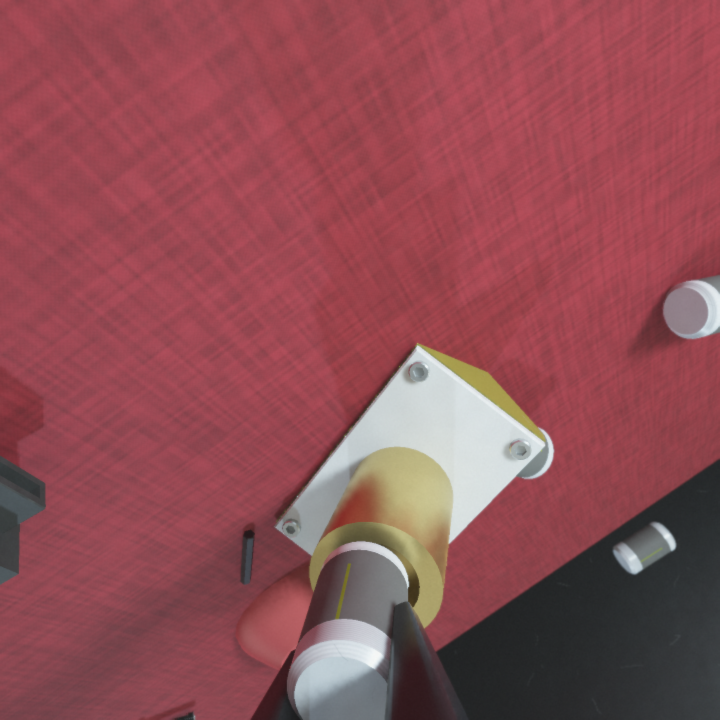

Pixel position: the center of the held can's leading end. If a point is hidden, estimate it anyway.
(364,577)
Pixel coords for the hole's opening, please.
(374,582)
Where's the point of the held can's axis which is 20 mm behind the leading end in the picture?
(355,629)
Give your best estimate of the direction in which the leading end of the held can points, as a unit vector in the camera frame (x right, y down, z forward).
[0.11, -0.20, 0.97]
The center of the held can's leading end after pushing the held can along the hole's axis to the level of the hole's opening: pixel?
(367,569)
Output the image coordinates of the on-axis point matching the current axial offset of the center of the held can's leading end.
(372,590)
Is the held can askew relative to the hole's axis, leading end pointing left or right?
Left
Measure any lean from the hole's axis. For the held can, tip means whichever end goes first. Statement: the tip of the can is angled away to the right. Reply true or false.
false
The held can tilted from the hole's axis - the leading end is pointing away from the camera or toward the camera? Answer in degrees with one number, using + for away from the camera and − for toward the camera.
5
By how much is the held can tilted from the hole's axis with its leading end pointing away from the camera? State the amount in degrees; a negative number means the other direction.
5
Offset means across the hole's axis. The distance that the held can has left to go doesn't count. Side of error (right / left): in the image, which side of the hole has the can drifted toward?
Left
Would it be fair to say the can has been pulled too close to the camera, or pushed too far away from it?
pulled
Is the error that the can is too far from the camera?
No
